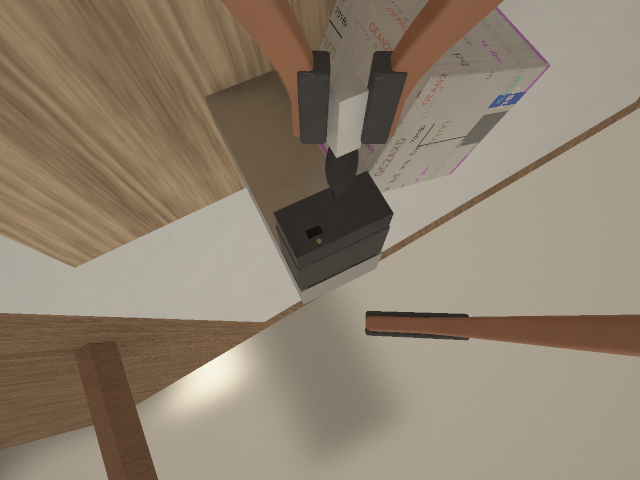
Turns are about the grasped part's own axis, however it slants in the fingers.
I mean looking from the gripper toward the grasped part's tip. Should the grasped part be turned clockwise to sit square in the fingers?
yes
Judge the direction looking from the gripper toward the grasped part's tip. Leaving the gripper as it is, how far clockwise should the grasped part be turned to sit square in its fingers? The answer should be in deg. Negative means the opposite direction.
26.1
